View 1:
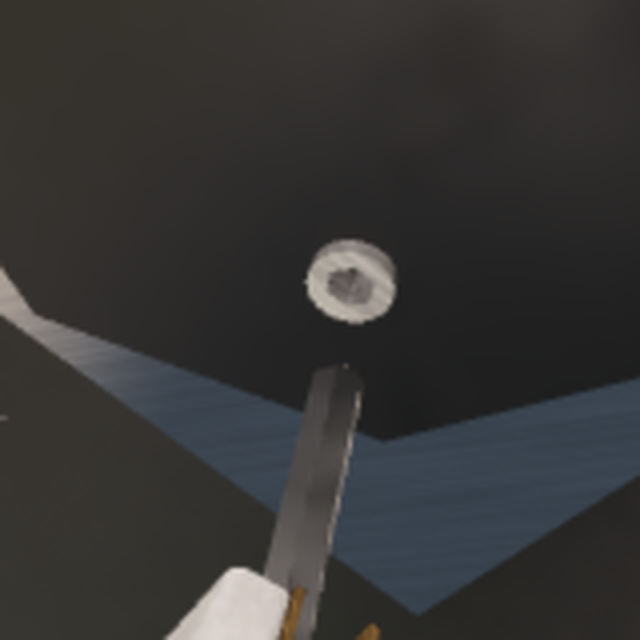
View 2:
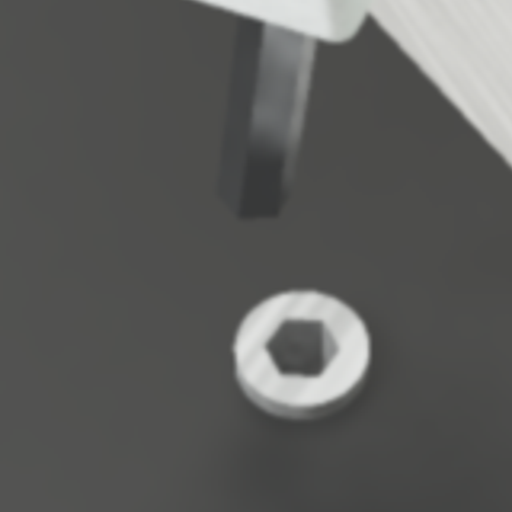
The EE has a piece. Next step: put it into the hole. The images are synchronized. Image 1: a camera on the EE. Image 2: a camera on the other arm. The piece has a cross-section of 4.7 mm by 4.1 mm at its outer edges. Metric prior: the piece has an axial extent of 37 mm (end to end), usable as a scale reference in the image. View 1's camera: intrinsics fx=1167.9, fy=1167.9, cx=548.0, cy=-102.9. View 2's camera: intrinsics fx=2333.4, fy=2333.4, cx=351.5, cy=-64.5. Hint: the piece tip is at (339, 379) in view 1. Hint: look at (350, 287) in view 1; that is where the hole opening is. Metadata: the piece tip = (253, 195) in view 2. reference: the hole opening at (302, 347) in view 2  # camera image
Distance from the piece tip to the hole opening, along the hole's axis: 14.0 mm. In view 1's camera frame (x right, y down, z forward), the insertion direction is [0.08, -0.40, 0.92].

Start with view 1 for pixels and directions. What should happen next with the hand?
Tilt the piece's rear end 4 deg to the left and 6 deg nearer to the camera, pivoting on its tip. Turn it 10 deg clockwise, as seen from its rear end. Move the piece 1.6 mm to the left and 3.2 mm further from the camera. Then guide it straight in.

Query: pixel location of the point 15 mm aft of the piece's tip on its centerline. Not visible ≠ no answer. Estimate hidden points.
(300, 550)

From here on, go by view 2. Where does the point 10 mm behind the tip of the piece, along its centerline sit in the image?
(269, 86)

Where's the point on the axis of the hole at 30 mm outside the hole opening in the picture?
(300, 53)

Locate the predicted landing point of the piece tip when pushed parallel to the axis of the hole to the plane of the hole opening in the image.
(257, 322)

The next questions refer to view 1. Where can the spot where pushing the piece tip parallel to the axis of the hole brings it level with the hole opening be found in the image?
(373, 268)
